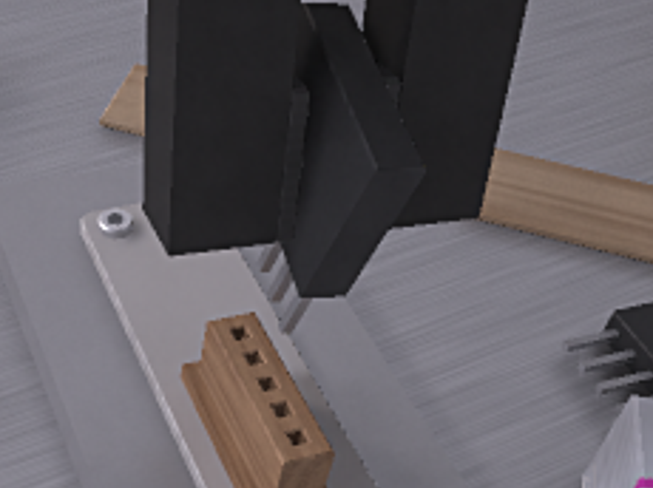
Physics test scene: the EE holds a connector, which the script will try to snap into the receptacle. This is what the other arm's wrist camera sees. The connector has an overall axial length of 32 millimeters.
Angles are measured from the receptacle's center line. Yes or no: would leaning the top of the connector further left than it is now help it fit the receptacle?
yes
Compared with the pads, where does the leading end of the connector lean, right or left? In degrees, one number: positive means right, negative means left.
-8
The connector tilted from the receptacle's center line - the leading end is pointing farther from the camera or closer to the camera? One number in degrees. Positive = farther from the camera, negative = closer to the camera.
5
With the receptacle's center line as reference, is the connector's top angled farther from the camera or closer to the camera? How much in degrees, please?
5 degrees closer
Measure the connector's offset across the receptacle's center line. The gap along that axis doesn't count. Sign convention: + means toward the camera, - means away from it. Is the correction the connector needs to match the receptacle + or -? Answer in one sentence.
The correction is +.
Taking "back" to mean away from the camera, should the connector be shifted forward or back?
forward
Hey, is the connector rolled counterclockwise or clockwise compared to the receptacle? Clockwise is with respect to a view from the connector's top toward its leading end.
Clockwise
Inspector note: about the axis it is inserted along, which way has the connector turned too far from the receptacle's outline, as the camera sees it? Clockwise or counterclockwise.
clockwise
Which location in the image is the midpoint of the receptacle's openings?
(268, 382)
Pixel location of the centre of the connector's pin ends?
(263, 267)
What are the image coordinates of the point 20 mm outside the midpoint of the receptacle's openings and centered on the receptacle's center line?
(292, 278)
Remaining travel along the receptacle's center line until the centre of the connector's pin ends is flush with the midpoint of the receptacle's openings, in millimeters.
16 mm
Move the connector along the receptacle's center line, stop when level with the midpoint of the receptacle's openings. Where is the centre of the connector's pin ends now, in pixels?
(247, 347)
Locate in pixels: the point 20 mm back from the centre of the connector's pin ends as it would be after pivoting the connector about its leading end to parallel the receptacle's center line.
(288, 144)
